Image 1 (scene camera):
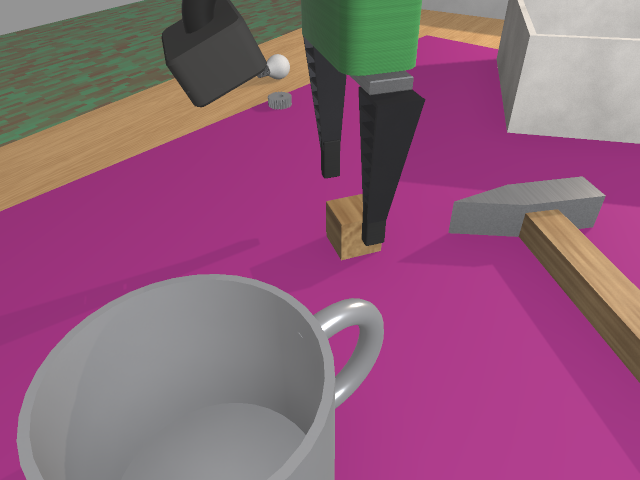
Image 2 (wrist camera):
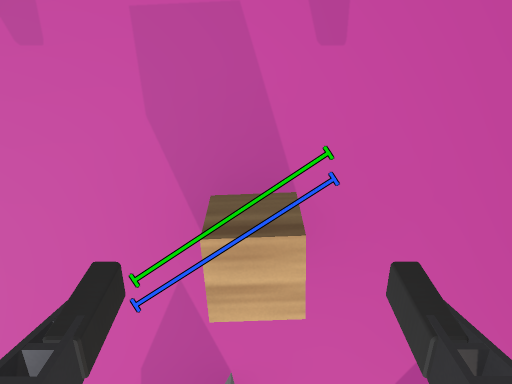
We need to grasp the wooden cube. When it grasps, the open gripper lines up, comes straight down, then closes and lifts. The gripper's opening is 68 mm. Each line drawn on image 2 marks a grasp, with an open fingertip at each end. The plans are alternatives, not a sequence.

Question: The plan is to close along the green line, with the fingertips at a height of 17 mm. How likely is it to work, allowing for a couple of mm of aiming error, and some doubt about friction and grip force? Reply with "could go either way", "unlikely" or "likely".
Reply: unlikely

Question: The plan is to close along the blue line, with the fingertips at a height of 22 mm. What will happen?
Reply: It slips out as the fingers close.

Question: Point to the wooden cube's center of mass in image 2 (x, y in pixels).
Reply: (255, 253)
